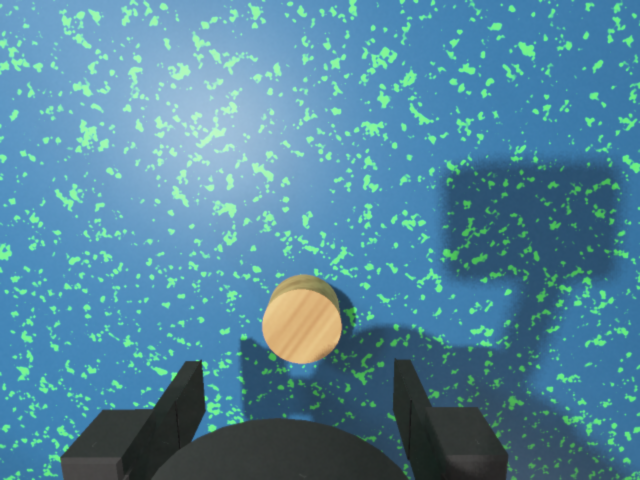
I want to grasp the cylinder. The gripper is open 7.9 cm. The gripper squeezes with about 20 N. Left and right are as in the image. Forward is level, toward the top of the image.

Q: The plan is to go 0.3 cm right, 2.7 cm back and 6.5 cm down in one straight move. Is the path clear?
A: No
